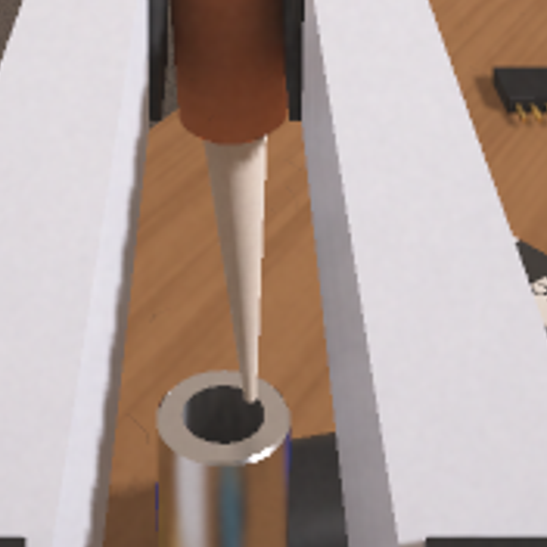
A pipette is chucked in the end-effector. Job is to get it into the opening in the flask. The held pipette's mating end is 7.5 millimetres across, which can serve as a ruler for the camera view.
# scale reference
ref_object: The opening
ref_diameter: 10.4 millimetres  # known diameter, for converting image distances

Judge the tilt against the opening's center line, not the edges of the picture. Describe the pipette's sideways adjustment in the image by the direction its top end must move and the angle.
Right, 3°
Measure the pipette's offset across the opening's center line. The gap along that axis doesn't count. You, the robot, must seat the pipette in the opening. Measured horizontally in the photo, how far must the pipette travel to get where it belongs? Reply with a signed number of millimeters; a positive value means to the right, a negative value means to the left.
-3.3 mm
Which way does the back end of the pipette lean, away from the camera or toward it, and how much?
Toward the camera, 4 degrees.
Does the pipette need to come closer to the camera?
No.
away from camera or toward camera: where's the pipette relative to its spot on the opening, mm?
toward camera, 1.5 mm
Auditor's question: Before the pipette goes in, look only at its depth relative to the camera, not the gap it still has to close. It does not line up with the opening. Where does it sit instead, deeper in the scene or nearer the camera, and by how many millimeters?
Nearer the camera, 1.5 mm
